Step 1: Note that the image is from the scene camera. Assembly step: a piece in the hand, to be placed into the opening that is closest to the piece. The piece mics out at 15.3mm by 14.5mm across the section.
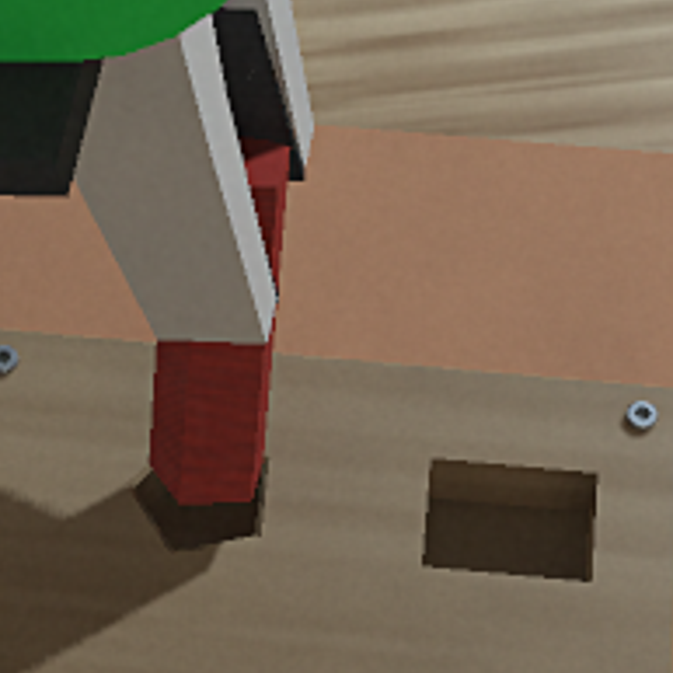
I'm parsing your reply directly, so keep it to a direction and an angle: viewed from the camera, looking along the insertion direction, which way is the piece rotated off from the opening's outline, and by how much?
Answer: clockwise 5°
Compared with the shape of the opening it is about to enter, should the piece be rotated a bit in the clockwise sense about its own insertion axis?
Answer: No
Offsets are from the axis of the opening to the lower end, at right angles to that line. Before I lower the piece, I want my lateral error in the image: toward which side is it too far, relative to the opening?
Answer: The right.
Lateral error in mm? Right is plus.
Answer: 1 mm
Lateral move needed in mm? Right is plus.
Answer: -1 mm
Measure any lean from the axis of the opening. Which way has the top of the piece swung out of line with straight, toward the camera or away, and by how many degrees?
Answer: Away from the camera, 25°
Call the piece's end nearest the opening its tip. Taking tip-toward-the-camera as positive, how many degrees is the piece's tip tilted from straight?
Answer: 25 degrees
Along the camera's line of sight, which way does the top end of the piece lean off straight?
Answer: Away from the camera
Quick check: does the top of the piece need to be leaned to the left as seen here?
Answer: Yes.
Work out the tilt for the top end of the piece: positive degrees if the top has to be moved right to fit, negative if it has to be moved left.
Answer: -4°
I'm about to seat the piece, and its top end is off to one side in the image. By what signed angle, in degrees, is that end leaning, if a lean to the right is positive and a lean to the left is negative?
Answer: 4°
